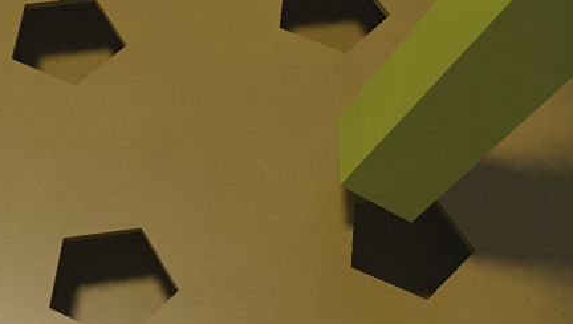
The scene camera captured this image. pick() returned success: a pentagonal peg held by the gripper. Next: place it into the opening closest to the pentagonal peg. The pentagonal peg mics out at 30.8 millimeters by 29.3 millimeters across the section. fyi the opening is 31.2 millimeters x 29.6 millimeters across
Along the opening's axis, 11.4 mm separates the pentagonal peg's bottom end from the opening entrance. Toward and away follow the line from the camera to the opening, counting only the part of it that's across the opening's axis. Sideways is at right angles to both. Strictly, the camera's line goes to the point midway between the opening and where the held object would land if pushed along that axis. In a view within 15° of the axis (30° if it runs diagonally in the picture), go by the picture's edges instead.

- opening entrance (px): (407, 240)
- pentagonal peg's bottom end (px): (388, 163)
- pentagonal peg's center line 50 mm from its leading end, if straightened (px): (455, 17)
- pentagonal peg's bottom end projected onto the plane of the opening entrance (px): (375, 189)
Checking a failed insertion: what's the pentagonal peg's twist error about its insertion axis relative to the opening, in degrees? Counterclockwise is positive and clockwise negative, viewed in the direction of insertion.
5°
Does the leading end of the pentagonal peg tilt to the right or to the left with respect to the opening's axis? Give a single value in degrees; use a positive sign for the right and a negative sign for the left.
-14
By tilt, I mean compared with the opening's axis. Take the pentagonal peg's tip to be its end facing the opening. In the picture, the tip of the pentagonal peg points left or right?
left
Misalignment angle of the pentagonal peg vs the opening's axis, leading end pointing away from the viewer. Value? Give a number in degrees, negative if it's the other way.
-8
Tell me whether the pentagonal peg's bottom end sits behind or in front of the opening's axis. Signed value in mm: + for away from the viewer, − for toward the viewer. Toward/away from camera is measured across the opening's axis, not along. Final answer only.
10
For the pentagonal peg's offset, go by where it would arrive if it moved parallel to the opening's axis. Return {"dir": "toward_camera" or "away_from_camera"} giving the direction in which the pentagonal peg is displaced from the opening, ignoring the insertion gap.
{"dir": "away_from_camera"}
